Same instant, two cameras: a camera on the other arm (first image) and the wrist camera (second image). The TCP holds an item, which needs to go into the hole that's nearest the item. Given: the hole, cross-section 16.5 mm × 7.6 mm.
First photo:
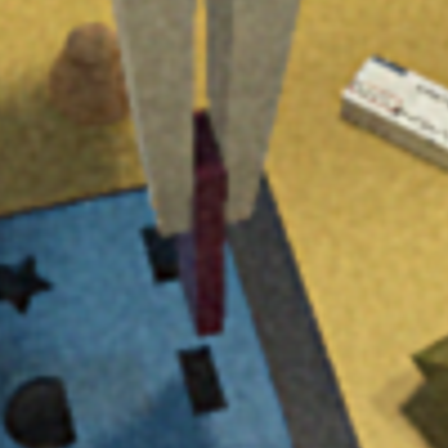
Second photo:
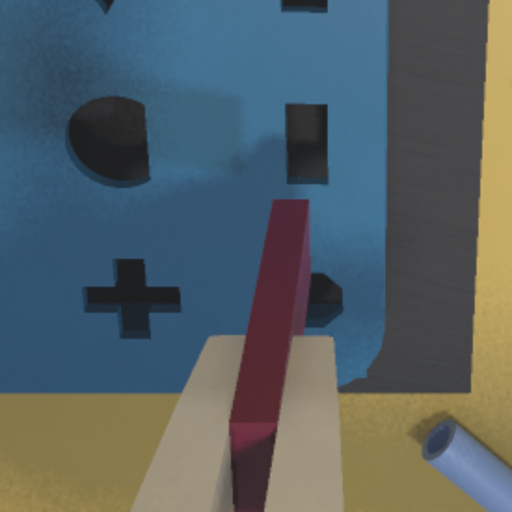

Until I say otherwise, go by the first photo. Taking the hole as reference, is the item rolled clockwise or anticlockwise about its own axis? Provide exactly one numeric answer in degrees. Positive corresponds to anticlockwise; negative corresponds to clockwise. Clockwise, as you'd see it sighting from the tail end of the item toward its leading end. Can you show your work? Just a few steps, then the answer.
Across its leading end, its midline runs from (191, 309) to (211, 305)
Matched to the hole, that would run from (191, 309) to (211, 305)
So it's rolled about 0°
Answer: 0
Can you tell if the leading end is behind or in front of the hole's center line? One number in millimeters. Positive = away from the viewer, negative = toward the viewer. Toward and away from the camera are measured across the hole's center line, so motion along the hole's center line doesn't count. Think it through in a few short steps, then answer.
The first photo: leading end at (201, 307), hole at (201, 379)
The second photo: leading end at (292, 236), hole at (306, 144)
Let g be the gap along the axis, d the offset away from the first photo's camera, and s the offset to the right in the first photo
s ≈ 0.1 mm
In the first photo it looks 14.2 mm out along the axis: 0.5 g + 0.87 d = 14.2
In the second photo it looks 14.6 mm out along the axis: 0.47 g - 0.88 d + 0.08 s = 14.6
Solving: g = 29.7 mm, d = -0.7 mm
Answer: -0.7
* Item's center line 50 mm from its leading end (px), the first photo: (200, 147)
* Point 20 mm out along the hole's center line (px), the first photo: (201, 330)
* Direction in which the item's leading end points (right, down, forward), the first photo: [-0.03, 0.53, 0.84]
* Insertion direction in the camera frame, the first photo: [-0.03, 0.53, 0.84]
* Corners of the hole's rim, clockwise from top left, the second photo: (284, 103), (327, 104), (328, 184), (286, 184)
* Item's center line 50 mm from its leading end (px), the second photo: (256, 463)
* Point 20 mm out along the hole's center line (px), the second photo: (297, 201)
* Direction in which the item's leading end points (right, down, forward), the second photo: [-0.04, -0.40, 0.92]
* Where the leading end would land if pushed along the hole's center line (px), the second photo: (306, 147)
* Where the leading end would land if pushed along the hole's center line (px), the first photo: (202, 382)
